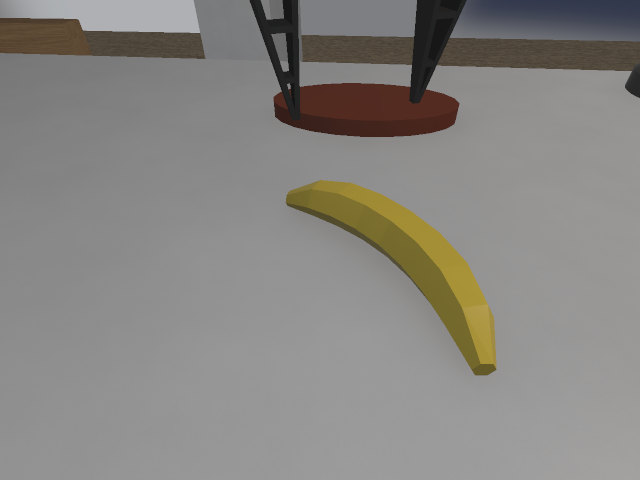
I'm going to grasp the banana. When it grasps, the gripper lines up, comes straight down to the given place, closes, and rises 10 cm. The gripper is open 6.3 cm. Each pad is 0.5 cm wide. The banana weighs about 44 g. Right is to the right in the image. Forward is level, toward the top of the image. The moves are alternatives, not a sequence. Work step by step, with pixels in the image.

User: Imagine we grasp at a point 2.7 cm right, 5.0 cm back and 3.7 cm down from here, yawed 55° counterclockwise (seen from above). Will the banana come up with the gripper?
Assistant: Open fingertips: (405, 266) and (422, 188)
Their height above the table: 1.6 cm
Way in: clear.
The fingers overlap it by 0.7 cm from their tips.
They meet a corner or a slope.
That's too steep for friction to hold.
Answer: No.

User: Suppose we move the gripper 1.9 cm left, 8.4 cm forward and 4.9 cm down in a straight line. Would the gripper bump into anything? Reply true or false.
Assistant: Path of the gripper's tip: (357, 109) to (322, 129)
Height above the table: 5.3 cm to 0.4 cm
After 8.1 cm, a finger hits the oval block at (372, 120).
Answer: true
